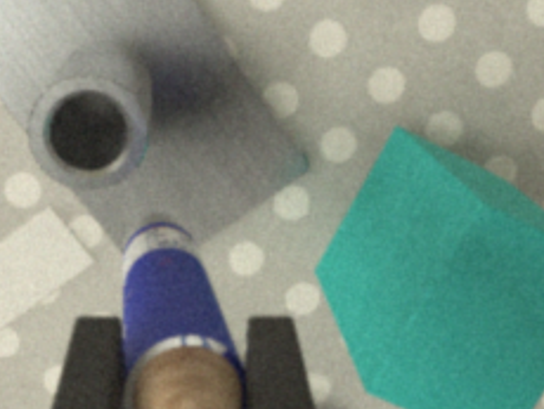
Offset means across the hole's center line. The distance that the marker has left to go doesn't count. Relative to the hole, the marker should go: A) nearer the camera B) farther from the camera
A

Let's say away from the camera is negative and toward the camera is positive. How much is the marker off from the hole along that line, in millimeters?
-22 mm

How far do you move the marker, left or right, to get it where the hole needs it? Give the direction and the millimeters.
20 mm left

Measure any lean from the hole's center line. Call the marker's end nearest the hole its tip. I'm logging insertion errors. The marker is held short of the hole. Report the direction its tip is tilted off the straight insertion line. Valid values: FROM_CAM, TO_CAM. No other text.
FROM_CAM

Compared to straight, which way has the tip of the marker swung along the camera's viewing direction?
Away from the camera
